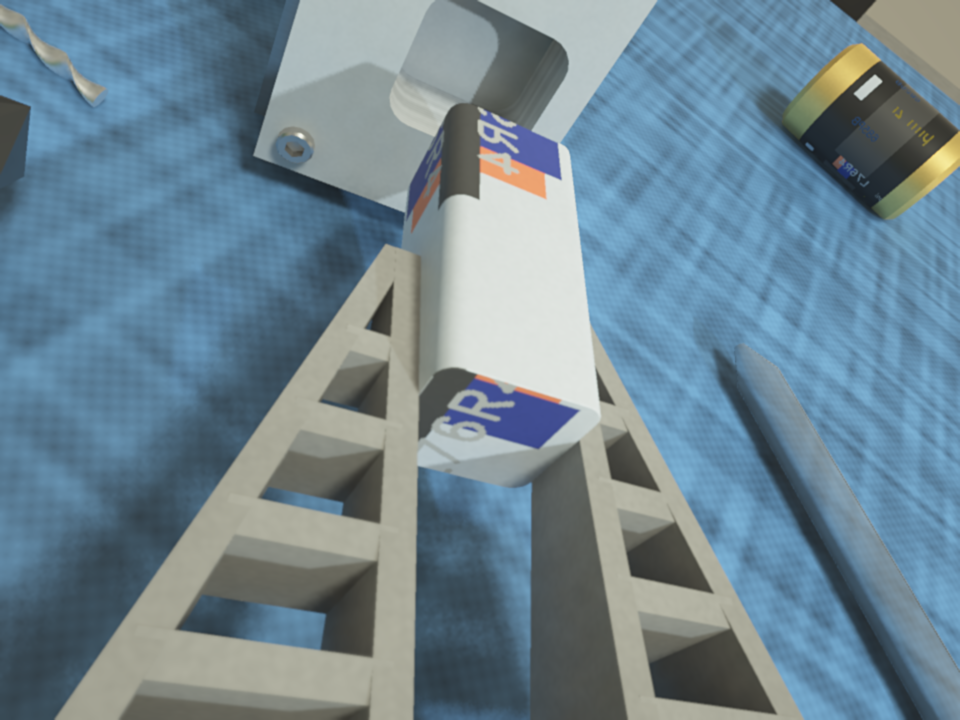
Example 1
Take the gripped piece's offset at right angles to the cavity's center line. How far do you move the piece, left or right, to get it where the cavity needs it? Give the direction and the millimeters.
1.3 mm left
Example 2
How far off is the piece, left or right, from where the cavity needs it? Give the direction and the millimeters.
1.3 mm right
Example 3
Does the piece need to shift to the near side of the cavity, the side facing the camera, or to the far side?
near
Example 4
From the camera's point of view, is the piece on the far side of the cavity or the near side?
The far side
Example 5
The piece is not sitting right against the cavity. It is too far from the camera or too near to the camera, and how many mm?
Too far from the camera, by 1.7 mm.
